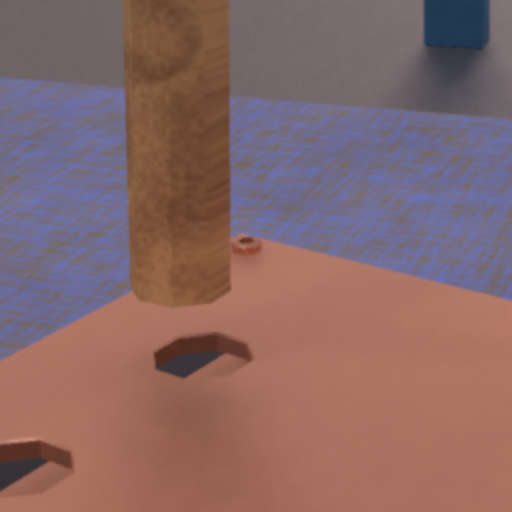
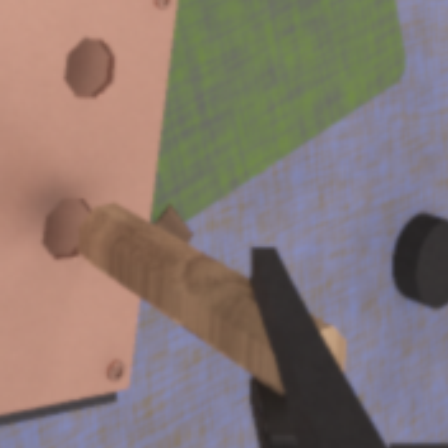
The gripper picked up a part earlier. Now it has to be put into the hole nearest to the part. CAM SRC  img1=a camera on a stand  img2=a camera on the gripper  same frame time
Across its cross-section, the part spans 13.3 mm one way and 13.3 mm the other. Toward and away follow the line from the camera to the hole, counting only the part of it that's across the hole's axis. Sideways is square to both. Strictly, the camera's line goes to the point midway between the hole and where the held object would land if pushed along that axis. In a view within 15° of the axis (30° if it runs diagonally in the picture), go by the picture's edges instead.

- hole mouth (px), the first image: (202, 355)
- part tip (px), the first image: (180, 289)
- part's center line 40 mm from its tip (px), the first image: (175, 9)
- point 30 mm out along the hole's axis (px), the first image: (190, 158)
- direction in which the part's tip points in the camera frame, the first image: [0.01, 0.95, 0.30]
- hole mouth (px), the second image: (70, 228)
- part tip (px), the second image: (103, 233)
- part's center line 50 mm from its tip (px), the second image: (260, 331)
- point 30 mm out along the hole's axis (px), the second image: (148, 269)
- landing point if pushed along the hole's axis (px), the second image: (77, 220)
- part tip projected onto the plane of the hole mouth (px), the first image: (184, 356)
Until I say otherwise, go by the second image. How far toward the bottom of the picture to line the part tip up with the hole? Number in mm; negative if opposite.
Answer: 2.4
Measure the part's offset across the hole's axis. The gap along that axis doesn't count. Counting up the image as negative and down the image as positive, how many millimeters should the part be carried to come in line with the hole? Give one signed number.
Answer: +2.4 mm
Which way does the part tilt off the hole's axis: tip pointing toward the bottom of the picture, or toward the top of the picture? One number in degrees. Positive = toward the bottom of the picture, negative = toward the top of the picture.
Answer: -4
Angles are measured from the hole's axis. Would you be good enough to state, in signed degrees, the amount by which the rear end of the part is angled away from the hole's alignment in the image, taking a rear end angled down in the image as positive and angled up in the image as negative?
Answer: +4°
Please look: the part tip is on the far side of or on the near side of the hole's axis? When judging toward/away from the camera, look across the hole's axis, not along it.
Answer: far side
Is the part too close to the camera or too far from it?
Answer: Too far
